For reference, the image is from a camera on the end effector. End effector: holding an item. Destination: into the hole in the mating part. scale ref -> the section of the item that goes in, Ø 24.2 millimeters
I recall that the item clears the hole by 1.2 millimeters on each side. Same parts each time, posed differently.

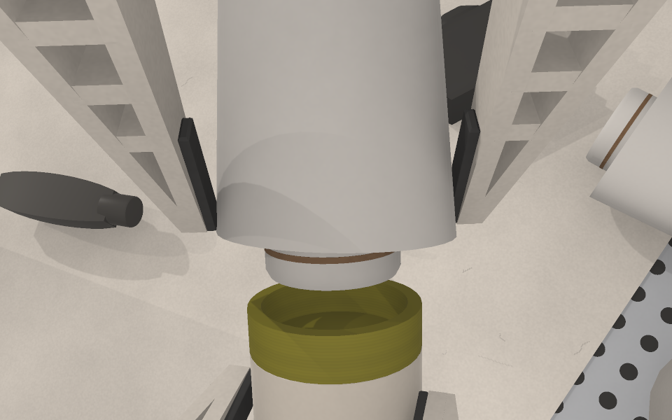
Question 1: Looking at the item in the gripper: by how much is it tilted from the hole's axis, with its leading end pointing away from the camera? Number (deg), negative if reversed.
0
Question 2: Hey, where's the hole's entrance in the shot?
[334, 300]
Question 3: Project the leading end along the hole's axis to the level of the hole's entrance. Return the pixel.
[334, 300]
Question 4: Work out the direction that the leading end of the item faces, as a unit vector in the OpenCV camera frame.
[0.03, 0.98, 0.19]

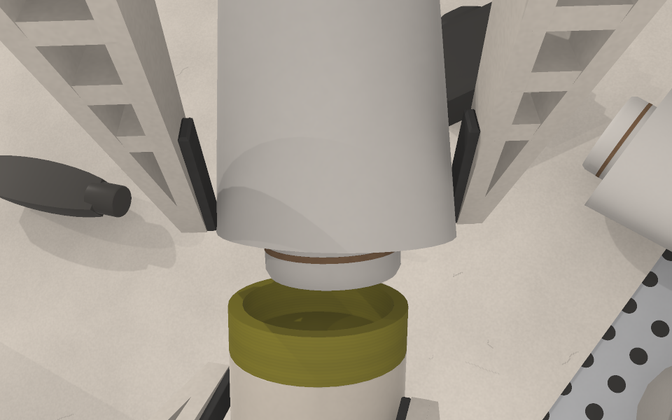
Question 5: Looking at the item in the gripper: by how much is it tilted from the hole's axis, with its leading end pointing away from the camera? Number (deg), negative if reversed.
0
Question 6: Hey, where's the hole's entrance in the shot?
[318, 300]
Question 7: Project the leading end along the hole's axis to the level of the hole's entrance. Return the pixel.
[333, 295]
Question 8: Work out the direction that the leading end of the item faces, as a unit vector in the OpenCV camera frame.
[0.03, 0.98, 0.19]
